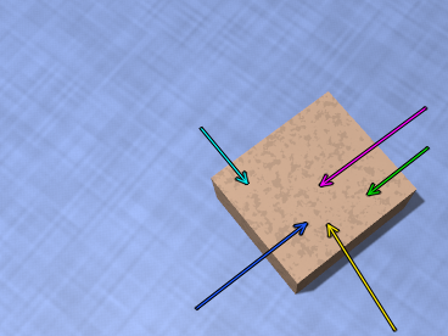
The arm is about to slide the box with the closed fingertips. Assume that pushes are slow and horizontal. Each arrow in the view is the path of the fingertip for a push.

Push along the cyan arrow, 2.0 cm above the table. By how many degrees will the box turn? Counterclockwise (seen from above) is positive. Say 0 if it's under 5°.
15
